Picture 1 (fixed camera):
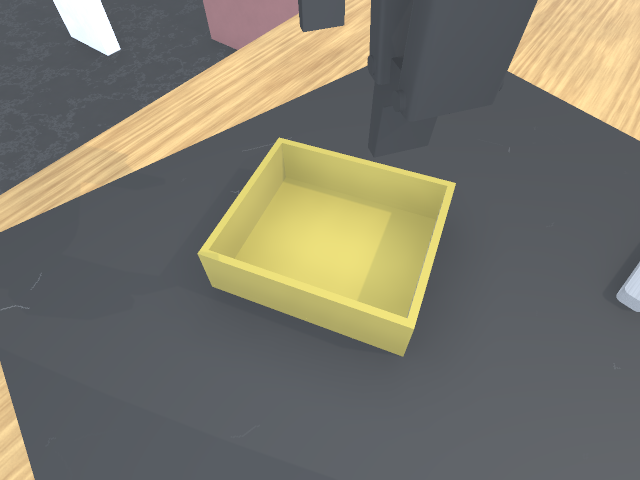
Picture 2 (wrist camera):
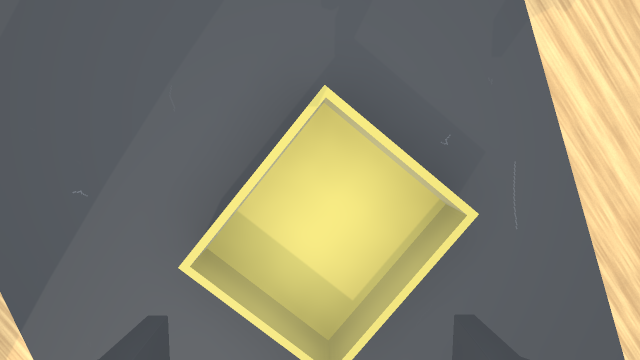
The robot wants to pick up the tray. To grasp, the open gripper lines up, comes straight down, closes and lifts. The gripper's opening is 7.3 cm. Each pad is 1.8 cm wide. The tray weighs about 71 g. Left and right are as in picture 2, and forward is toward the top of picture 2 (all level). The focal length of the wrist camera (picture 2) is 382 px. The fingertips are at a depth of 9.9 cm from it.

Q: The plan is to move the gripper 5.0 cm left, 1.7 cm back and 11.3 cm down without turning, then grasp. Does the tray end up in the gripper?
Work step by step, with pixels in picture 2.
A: Open fingertips: (154, 264) and (287, 264)
Their height above the table: 0.5 cm
Way in: clear.
The fingers overlap it by 2.7 cm from their tips.
Width at the pads: 2.8 cm
Once gripped, the pads press on it about 15° from head-on.
Weight: about 71 g
Center of mass: (326, 229), 6.3 cm horizontally from the middle of where it's gripped
The pads can hold that.
Answer: Yes

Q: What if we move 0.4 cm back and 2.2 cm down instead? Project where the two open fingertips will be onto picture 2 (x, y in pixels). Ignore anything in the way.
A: (196, 319) and (426, 318)

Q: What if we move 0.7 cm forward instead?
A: (168, 323) and (453, 322)

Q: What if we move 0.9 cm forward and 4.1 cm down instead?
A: (211, 262) and (412, 261)

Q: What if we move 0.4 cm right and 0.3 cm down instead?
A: (190, 341) and (464, 340)

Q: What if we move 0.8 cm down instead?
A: (180, 333) and (441, 331)

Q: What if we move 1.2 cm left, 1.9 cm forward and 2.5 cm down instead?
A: (158, 247) and (390, 247)
